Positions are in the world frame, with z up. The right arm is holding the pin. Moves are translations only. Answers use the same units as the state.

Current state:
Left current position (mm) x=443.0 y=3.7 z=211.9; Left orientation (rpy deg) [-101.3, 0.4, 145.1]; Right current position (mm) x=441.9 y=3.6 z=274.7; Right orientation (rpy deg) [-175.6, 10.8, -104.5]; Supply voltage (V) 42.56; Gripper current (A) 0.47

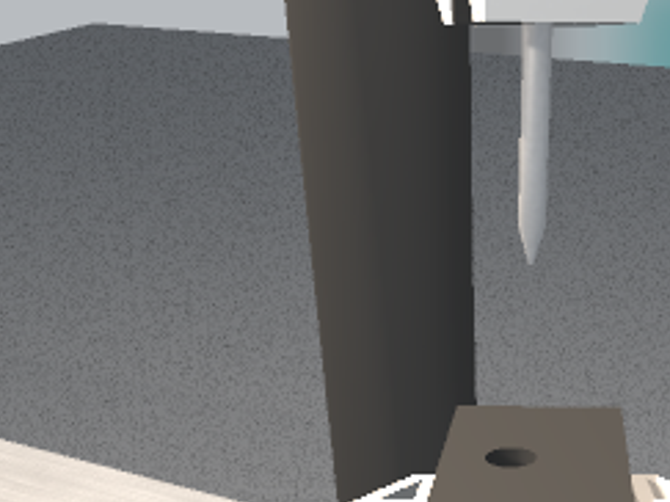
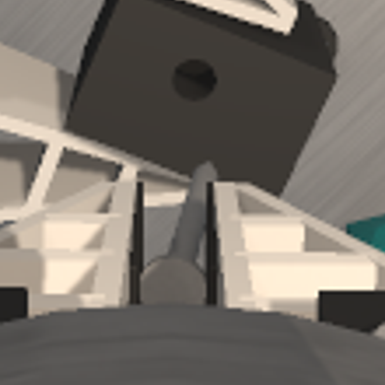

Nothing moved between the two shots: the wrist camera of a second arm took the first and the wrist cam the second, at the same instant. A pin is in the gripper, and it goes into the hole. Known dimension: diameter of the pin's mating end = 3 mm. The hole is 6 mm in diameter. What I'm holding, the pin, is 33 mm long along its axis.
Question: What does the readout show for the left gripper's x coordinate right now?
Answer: 443.0
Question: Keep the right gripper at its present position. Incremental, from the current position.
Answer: x=0.0 y=0.0 z=0.0
